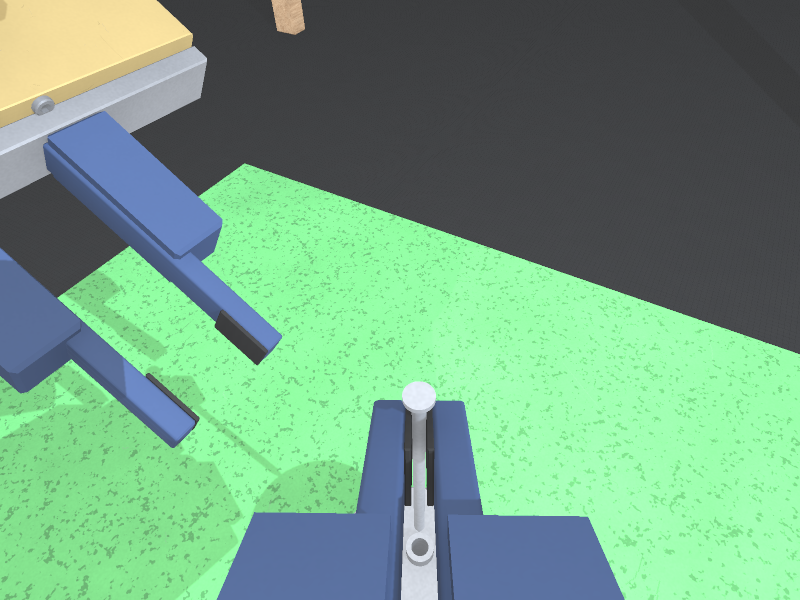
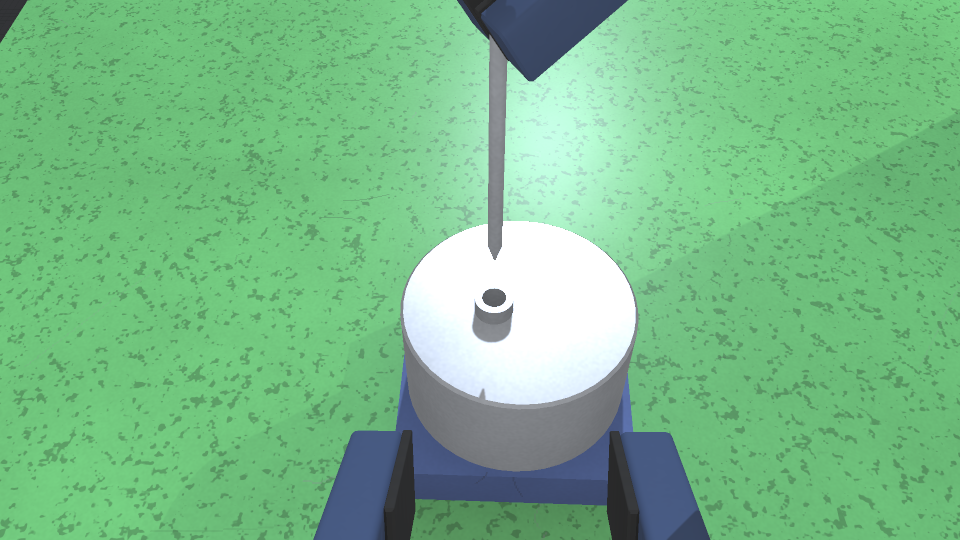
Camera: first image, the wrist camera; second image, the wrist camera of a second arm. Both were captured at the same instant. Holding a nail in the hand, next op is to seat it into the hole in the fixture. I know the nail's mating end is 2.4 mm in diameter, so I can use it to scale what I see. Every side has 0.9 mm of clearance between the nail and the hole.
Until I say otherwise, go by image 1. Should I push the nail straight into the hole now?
Yes. It's lined up and straight, so guide it straight in.
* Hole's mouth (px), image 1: [419, 547]
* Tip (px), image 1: [419, 531]
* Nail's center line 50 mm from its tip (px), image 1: [419, 421]
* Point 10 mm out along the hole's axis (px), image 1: [419, 532]
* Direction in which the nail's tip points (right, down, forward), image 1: [0.03, 0.69, 0.73]
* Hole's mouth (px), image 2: [494, 297]
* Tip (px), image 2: [494, 259]
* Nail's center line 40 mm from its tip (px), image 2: [498, 60]
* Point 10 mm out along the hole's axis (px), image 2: [495, 260]
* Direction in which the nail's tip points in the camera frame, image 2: [0.00, 0.65, 0.76]
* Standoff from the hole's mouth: 1.05 cm
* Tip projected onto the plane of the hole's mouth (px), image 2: [493, 298]
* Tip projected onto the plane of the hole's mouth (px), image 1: [419, 546]
